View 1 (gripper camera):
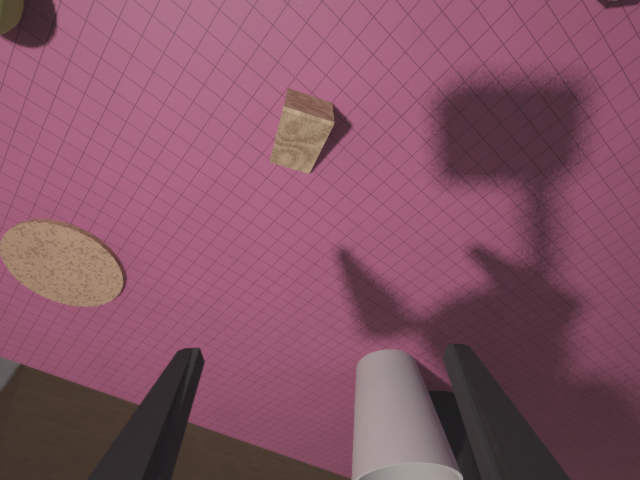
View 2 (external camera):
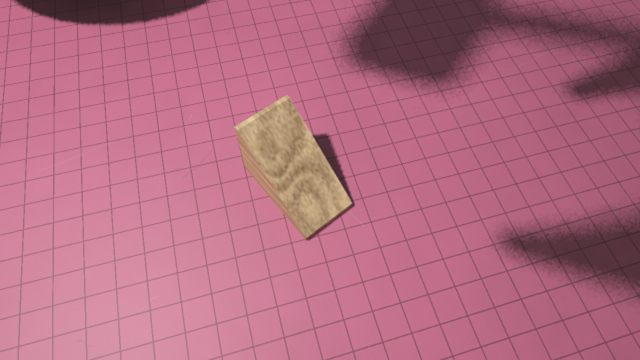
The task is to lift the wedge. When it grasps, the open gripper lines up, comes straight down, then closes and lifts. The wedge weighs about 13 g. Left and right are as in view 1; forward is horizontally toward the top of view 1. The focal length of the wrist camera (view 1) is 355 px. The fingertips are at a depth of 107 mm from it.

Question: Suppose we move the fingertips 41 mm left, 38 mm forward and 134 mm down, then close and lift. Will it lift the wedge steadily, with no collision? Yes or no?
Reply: No

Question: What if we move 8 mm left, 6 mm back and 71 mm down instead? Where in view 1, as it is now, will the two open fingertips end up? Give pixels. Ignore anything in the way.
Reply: (227, 231) and (381, 229)

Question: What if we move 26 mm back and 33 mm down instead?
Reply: (235, 323) and (408, 320)
